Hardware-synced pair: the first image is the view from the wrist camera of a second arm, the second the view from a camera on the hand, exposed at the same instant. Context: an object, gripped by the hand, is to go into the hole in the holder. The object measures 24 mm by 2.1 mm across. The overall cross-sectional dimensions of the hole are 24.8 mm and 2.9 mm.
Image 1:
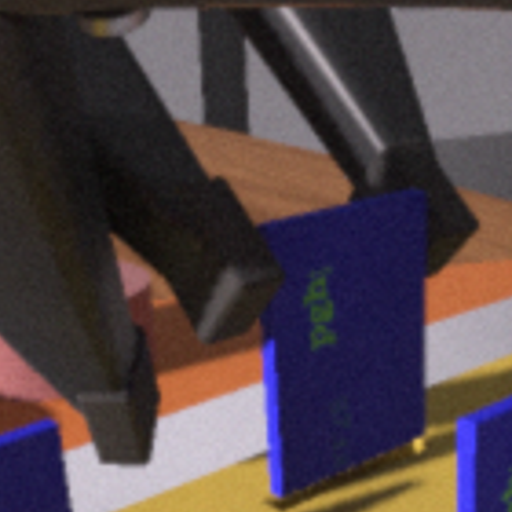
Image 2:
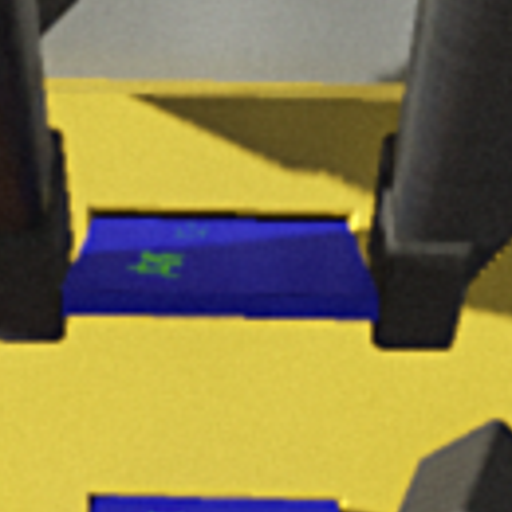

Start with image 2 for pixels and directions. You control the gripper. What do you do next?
It's lined up and straight, so guide it straight in.
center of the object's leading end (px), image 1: (352, 463)
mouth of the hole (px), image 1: (352, 471)
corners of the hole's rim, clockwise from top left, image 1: (266, 501), (413, 437), (429, 444), (282, 509)
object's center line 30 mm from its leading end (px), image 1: (345, 222)
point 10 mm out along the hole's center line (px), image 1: (350, 396)
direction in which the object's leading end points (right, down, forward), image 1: [0.03, 0.90, 0.44]
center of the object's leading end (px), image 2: (220, 231)
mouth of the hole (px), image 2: (222, 227)
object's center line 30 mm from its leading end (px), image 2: (219, 300)
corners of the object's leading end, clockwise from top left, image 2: (93, 218), (348, 223), (348, 245), (93, 239)
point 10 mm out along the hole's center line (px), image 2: (221, 247)
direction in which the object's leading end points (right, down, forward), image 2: [0.02, -0.24, 0.97]
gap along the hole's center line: 1.2 mm
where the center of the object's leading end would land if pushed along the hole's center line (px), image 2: (220, 229)
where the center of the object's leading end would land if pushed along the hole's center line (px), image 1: (352, 472)
